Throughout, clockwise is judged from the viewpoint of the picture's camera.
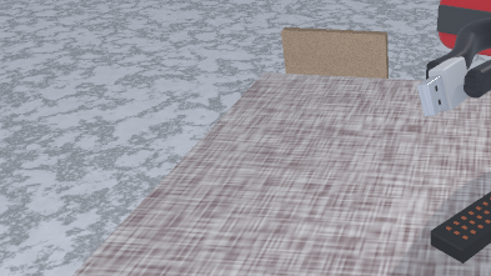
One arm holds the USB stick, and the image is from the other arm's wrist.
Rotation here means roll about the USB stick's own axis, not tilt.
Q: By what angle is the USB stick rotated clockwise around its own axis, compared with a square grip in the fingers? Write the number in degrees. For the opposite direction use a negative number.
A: -16
